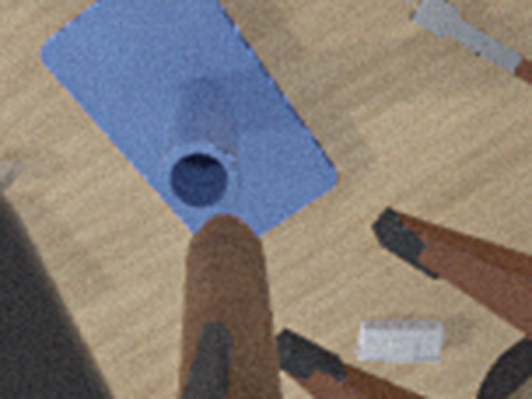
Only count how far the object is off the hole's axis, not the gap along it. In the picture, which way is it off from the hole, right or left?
right
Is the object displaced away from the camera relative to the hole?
No
